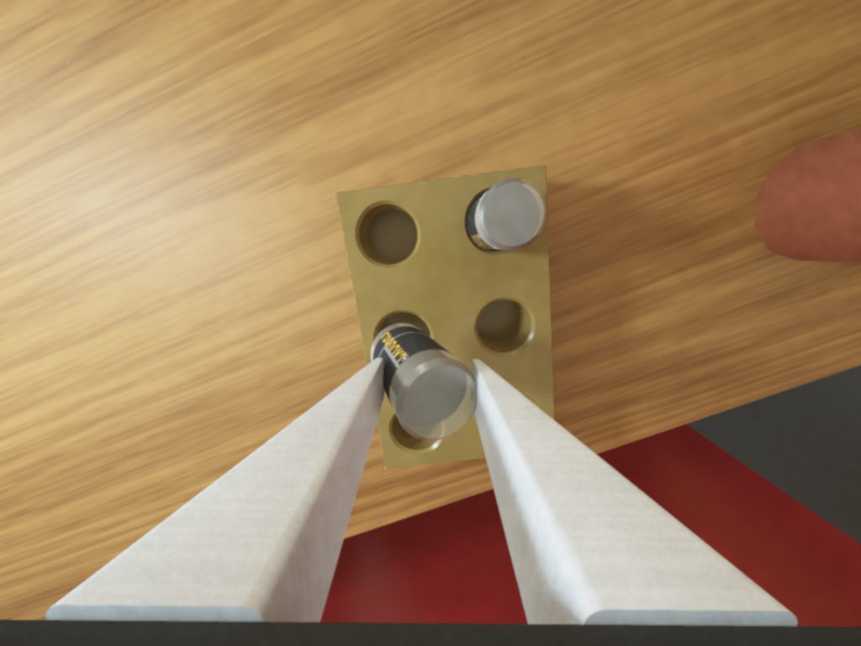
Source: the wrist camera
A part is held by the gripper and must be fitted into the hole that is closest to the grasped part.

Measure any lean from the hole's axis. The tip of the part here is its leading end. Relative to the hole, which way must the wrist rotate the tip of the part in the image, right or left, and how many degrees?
Right, 18 degrees
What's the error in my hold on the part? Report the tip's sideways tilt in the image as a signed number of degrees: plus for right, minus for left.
-18°
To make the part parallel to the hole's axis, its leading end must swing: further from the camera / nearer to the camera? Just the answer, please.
Nearer
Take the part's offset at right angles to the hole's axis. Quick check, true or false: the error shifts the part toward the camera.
True
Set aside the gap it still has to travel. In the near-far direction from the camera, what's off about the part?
It's too near the camera.
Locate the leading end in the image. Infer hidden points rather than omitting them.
(399, 351)
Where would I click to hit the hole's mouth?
(403, 339)
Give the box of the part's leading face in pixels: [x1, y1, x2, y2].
[374, 326, 424, 375]
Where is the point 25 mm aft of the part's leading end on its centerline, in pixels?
(412, 367)
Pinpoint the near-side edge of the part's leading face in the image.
(406, 326)
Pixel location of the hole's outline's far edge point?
(396, 364)
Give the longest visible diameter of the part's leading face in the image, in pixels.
52 px
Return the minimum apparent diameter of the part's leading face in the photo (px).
48 px
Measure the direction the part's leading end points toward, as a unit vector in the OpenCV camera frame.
[-0.32, -0.21, 0.92]
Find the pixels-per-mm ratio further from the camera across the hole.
1.6
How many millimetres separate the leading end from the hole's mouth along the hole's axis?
25.3 mm
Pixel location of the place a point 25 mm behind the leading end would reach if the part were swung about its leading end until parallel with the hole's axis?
(394, 369)
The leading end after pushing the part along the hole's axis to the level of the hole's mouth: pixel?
(403, 337)
